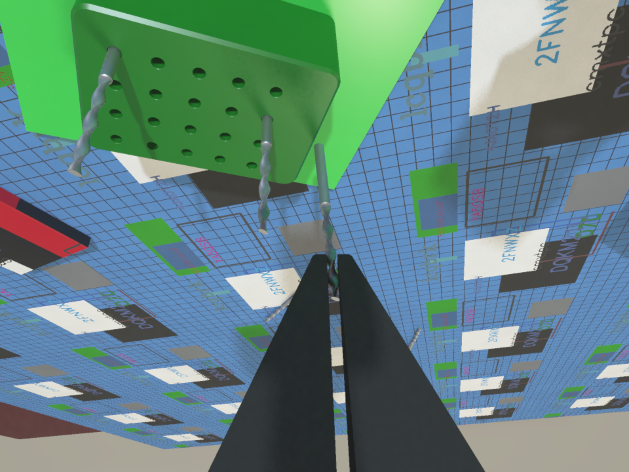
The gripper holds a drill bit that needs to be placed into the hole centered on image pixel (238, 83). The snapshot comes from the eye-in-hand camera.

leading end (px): (318, 145)
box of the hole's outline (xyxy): [232, 77, 244, 88]
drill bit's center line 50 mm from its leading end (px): (332, 275)
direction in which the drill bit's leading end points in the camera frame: [-0.07, -0.82, 0.56]
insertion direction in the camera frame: [-0.03, -0.84, 0.55]
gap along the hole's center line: 2 mm
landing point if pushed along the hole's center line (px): (318, 142)
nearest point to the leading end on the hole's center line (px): (238, 87)
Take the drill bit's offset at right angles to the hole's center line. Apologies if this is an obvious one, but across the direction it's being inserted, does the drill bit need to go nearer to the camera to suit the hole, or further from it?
nearer
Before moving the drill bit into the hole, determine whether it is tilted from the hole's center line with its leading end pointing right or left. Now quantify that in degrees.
left, 2 degrees
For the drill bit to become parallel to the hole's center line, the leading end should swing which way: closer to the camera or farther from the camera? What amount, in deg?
closer, 1 degree
